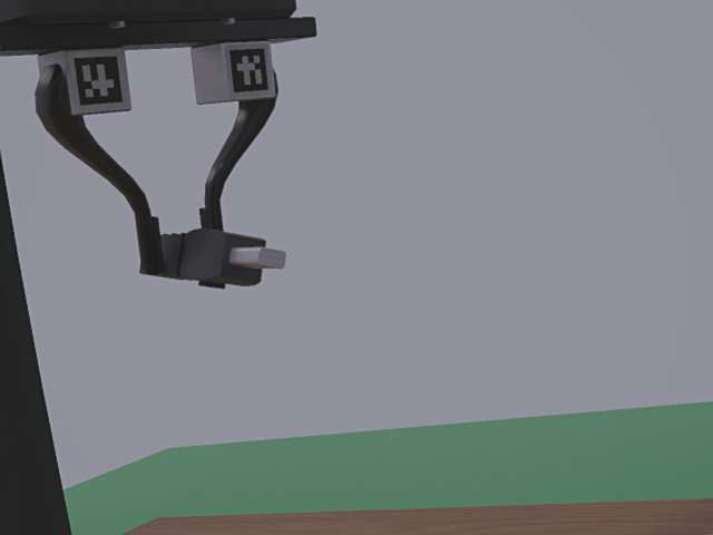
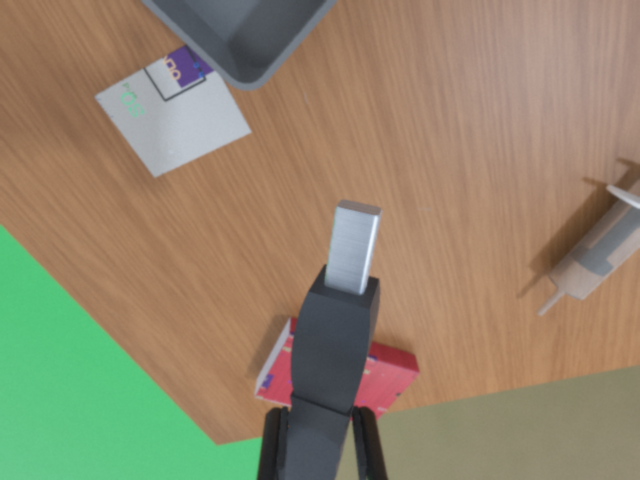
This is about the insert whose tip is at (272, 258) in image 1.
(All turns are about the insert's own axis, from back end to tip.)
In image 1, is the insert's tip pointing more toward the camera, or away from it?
Toward

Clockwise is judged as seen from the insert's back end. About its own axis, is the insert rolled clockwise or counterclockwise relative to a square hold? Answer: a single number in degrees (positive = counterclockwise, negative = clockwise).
19

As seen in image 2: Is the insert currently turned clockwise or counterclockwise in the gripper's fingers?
Clockwise

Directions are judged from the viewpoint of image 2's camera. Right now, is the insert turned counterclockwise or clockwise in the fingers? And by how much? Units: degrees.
19 degrees clockwise
